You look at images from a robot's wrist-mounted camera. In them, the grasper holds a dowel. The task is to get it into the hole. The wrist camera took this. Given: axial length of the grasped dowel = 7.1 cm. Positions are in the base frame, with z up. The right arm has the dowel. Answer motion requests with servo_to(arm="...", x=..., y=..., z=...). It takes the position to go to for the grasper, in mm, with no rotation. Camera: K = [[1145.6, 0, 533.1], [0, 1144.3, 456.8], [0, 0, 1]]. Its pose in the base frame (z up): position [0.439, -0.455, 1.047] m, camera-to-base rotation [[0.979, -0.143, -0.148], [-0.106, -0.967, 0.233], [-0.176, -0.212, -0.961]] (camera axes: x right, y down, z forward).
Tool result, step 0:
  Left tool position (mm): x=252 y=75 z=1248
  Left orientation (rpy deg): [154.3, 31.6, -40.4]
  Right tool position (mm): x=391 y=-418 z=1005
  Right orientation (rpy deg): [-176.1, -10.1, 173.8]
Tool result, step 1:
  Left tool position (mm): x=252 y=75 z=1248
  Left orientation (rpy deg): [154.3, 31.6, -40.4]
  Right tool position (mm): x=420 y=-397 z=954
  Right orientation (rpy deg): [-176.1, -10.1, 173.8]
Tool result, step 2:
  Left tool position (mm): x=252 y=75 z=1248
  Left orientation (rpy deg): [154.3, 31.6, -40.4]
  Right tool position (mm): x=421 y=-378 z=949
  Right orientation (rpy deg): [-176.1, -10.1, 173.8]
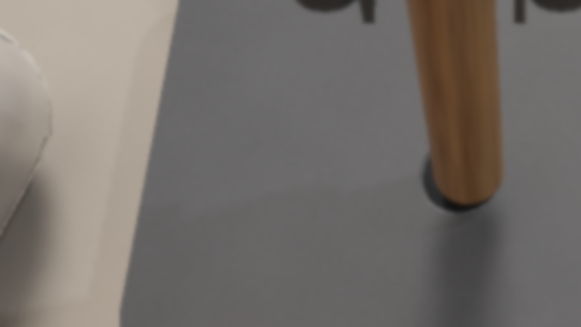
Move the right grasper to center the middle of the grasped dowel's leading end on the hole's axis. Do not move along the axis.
servo_to(arm="right", x=419, y=-376, z=949)

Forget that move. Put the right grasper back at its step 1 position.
servo_to(arm="right", x=420, y=-397, z=954)

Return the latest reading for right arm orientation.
[-176.1, -10.1, 173.8]
